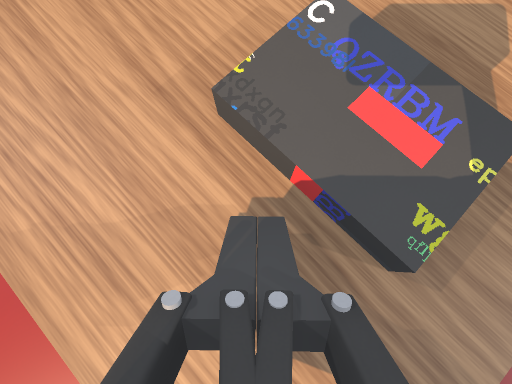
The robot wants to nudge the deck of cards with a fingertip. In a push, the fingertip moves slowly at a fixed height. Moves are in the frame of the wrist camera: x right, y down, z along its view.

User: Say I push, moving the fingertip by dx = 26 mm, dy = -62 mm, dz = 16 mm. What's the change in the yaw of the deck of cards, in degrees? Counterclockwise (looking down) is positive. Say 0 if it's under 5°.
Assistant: -37
